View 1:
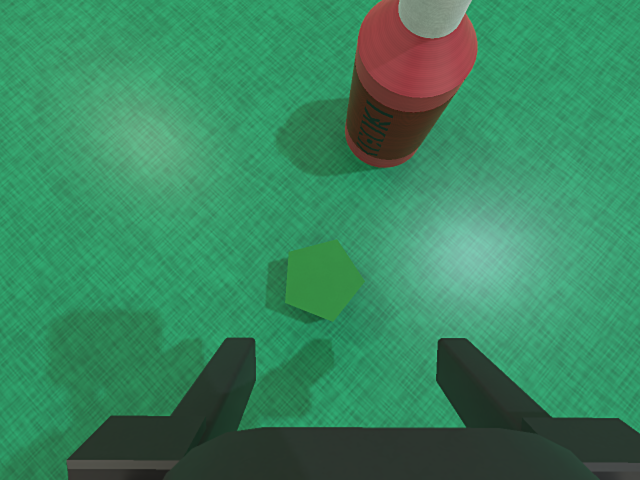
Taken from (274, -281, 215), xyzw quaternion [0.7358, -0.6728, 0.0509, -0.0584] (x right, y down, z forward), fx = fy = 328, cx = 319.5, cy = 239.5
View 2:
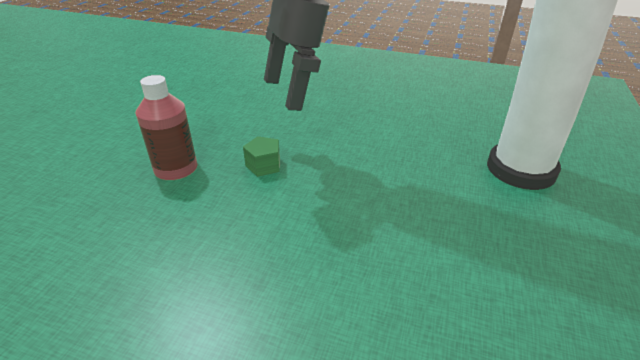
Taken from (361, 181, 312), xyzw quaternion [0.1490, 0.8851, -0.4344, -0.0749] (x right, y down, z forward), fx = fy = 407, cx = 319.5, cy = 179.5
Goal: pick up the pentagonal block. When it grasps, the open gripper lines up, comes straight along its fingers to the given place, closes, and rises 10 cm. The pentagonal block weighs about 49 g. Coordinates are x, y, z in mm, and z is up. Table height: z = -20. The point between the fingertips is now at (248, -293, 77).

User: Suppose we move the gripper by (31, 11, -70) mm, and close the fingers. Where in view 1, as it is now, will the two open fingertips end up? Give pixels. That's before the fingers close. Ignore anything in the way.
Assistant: (267, 283) and (381, 284)

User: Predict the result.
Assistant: It's held firmly, and lifts cleanly.

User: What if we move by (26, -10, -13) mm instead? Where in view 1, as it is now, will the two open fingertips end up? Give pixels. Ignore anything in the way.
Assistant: (291, 296) and (450, 297)
